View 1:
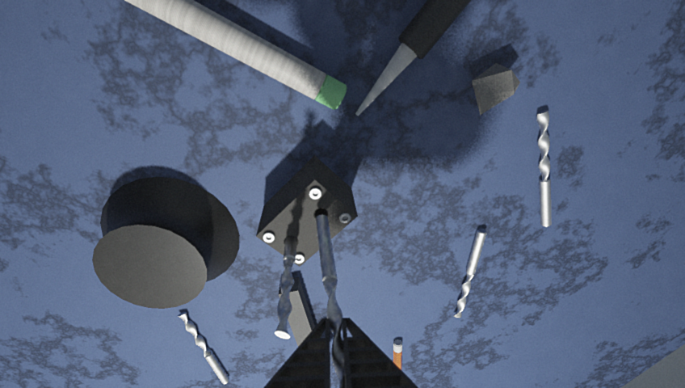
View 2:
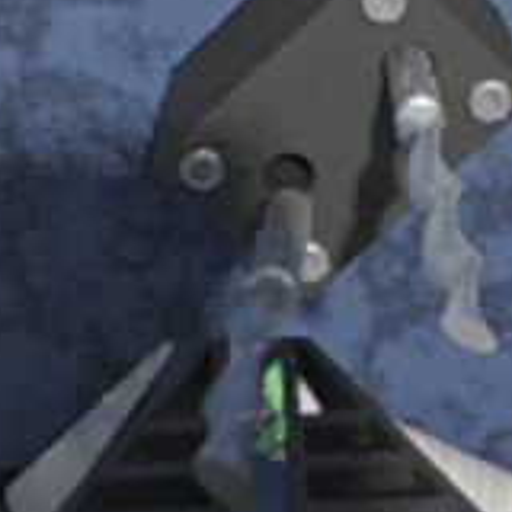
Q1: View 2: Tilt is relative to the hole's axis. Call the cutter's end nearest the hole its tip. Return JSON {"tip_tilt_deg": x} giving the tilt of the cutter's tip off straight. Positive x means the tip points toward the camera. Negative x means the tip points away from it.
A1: {"tip_tilt_deg": -15}
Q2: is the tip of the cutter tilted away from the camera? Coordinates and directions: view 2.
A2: yes
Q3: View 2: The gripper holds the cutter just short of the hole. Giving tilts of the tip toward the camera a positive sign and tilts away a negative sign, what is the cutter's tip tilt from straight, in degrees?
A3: -15°
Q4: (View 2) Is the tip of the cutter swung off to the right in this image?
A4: Yes.
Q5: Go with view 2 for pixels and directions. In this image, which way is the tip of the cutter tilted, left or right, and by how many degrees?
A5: Right, 4 degrees
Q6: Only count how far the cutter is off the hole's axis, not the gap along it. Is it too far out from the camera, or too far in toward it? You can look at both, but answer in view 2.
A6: Too far out from the camera, 1.7 mm.
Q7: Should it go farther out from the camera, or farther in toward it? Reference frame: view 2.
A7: Farther in toward the camera, 1.7 mm.
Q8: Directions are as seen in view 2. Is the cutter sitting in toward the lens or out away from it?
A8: out
